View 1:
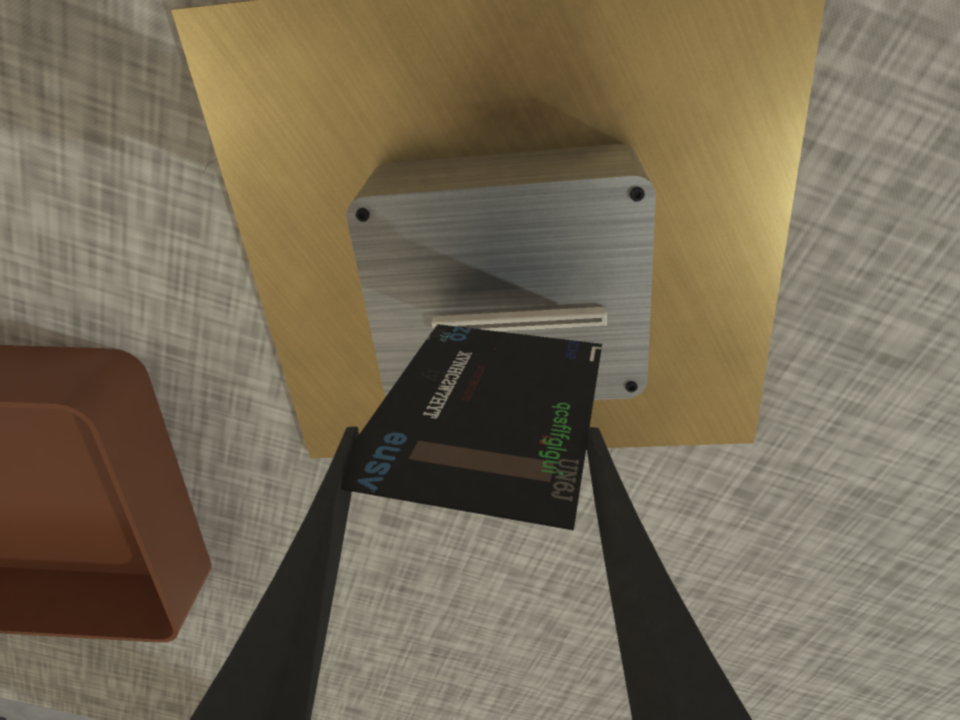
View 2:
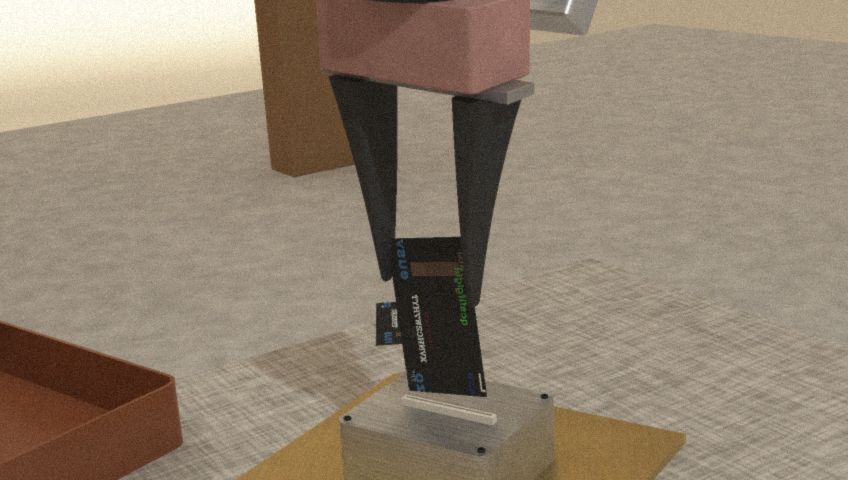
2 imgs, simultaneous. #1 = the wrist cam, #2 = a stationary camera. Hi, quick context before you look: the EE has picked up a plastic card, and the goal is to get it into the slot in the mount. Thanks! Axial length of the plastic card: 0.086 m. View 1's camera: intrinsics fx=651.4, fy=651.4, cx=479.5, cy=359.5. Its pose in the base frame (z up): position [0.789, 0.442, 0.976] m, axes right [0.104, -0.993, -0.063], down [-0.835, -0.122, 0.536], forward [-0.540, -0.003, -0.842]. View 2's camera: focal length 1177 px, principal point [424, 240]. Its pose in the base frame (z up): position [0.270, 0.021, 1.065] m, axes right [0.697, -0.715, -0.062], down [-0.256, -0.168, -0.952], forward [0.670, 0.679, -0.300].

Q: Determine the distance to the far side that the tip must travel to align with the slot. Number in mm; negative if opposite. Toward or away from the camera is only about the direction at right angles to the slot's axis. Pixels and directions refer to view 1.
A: 0.1
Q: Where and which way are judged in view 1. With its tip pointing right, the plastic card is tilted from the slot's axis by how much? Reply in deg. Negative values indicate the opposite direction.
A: 10
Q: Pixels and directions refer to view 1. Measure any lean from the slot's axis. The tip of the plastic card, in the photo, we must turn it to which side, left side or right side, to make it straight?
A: left
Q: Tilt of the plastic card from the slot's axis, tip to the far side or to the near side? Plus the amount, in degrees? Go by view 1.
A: far side, 5°
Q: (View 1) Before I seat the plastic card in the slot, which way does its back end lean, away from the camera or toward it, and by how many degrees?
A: Toward the camera, by 5 degrees.
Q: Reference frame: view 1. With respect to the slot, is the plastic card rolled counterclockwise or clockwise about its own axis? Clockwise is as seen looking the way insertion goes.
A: clockwise
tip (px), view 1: [517, 334]
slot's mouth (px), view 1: [518, 324]
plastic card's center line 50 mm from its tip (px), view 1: [482, 416]
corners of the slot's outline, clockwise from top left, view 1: [438, 326], [599, 317], [599, 322], [439, 330]
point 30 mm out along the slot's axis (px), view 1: [517, 374]
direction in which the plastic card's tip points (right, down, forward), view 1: [0.23, -0.45, 0.86]
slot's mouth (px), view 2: [447, 405]
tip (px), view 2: [447, 393]
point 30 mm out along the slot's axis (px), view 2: [444, 354]
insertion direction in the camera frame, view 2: [0.06, 0.95, 0.30]
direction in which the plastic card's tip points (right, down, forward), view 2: [0.14, 0.98, 0.13]
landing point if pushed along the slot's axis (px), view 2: [447, 405]
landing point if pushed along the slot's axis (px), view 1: [518, 324]
